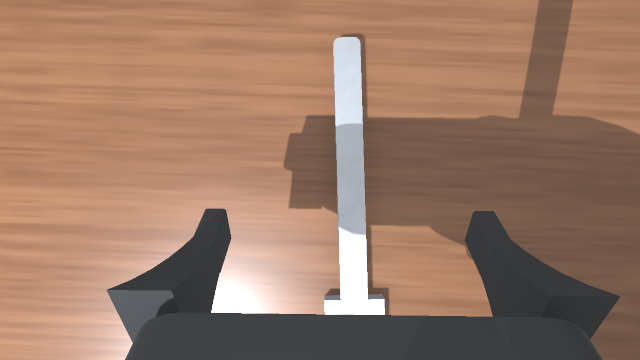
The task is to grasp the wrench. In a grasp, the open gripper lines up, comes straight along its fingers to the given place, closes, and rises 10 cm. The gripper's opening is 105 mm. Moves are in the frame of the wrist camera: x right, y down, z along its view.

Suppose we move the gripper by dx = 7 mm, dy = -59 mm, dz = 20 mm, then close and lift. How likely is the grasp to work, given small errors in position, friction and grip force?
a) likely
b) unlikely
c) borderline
b
